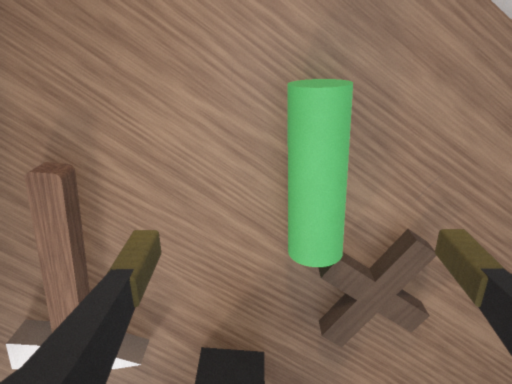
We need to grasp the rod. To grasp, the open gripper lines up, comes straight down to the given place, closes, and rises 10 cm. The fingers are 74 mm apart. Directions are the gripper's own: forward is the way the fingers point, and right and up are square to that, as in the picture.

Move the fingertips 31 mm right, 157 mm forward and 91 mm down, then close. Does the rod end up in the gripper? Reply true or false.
true

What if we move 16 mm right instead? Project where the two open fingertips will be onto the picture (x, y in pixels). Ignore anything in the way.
(221, 242) and (497, 241)
